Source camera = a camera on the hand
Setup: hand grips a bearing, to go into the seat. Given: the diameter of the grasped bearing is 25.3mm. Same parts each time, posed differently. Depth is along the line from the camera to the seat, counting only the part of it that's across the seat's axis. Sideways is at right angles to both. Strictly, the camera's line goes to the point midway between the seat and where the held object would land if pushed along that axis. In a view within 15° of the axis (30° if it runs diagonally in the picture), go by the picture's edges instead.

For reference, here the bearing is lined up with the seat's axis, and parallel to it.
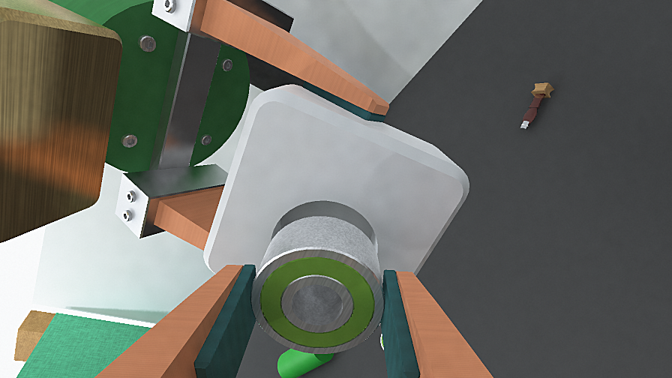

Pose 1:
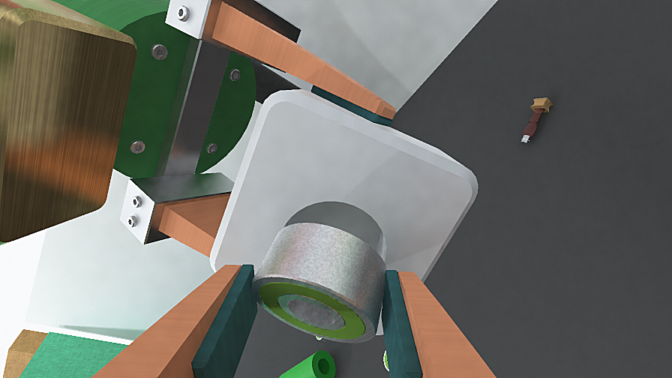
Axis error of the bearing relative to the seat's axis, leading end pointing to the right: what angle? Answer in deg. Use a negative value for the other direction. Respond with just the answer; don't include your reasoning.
13
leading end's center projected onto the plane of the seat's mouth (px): (330, 244)
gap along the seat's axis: 7.2 mm

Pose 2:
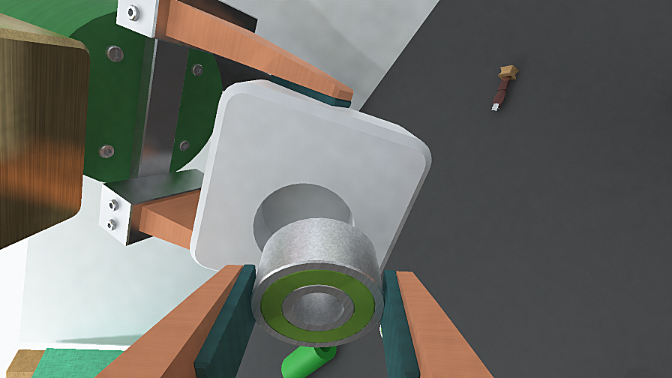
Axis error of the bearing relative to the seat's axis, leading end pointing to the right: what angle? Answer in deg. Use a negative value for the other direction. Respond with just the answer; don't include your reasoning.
0
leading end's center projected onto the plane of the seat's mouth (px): (320, 233)
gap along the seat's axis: 12.5 mm

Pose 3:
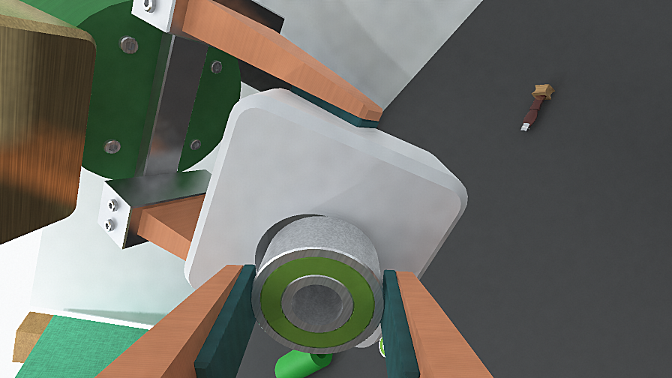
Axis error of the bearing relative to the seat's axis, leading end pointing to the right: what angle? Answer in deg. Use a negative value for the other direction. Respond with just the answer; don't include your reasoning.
0
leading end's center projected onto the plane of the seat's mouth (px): (322, 263)
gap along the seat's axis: 1.2 mm

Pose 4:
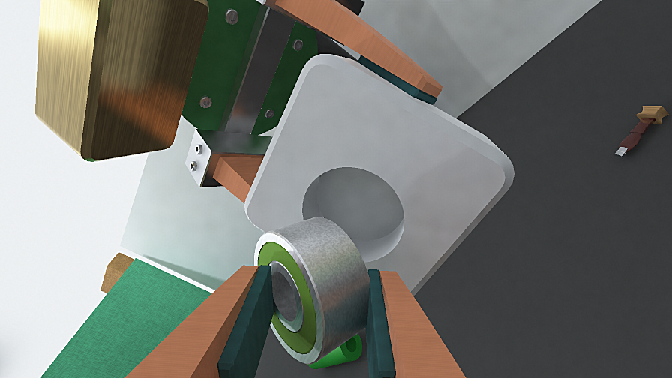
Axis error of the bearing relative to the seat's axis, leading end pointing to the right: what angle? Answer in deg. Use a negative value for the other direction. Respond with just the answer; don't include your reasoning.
32
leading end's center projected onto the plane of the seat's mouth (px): (344, 241)
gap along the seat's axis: 13.8 mm

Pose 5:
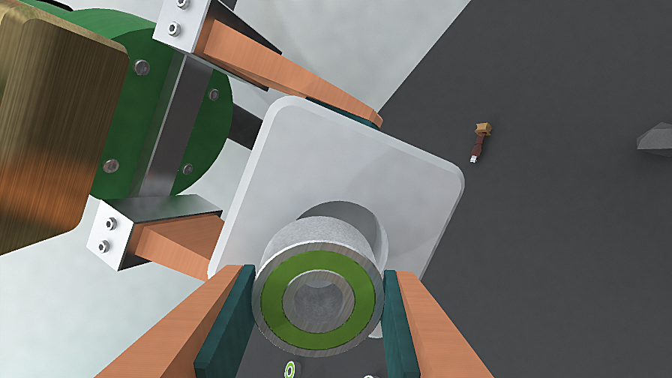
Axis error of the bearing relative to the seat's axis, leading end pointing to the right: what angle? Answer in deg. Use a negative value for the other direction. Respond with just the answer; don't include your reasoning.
4
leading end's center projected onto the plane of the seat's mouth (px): (316, 256)
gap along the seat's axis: 6.3 mm

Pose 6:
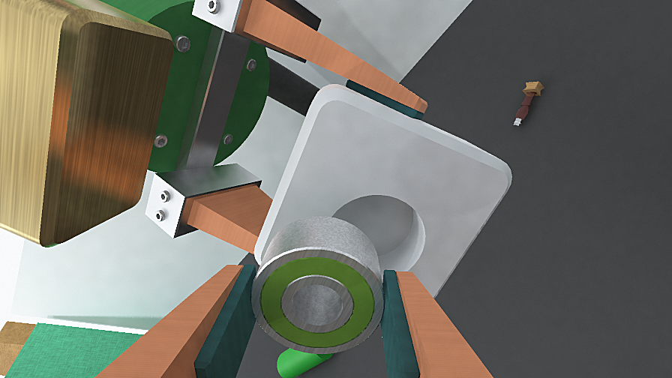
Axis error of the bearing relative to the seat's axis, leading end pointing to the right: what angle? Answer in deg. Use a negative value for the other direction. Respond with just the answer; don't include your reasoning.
3
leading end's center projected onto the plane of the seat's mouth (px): (322, 241)
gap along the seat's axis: 10.0 mm

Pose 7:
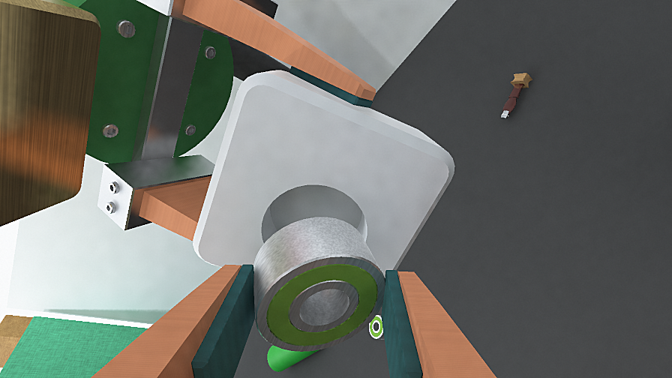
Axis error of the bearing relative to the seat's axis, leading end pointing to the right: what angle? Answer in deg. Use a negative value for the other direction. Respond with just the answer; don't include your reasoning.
-15
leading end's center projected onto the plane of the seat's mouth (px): (314, 240)
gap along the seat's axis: 9.4 mm
